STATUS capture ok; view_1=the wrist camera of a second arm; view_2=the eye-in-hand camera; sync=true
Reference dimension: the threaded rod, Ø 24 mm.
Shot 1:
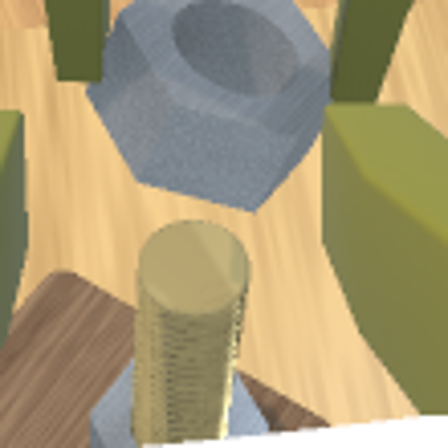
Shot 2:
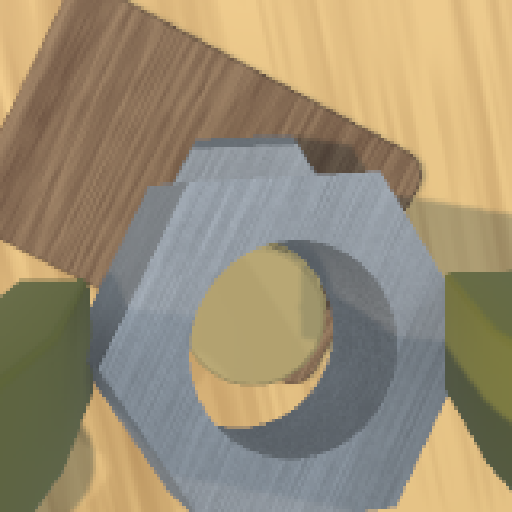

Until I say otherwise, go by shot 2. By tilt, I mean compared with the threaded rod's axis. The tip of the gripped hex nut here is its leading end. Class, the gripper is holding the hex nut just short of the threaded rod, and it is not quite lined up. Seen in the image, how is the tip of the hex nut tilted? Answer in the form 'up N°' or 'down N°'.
down 9°
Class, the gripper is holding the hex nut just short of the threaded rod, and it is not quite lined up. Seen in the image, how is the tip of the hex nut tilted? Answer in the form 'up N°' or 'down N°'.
down 9°
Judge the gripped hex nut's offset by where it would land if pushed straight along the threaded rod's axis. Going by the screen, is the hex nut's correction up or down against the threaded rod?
The correction is down on the screen.
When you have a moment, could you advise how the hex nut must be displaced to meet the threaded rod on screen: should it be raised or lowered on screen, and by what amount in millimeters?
Lowered, 7 mm
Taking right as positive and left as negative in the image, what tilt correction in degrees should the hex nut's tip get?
16°
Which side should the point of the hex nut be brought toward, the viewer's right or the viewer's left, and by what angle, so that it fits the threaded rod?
The viewer's right, 16°
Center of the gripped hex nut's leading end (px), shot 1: (197, 124)
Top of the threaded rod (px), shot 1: (194, 264)
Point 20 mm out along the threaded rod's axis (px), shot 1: (199, 209)
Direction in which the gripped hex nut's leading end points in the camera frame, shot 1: [-0.31, 0.68, 0.67]
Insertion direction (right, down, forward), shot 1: [-0.01, 0.62, 0.79]
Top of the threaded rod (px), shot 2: (253, 317)
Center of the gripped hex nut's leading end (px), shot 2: (243, 332)
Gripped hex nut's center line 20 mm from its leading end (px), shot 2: (294, 349)
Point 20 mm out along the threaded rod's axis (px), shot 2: (255, 352)
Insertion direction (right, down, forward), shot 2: [0.01, -0.22, 0.97]
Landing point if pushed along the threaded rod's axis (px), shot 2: (241, 271)
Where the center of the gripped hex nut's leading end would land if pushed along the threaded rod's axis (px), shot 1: (188, 233)
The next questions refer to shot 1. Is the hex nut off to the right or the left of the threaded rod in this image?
The left
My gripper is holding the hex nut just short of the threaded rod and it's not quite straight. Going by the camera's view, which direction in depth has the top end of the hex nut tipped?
Away from the camera
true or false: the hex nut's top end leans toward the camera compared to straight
false
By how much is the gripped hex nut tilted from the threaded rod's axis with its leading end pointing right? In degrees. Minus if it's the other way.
-16
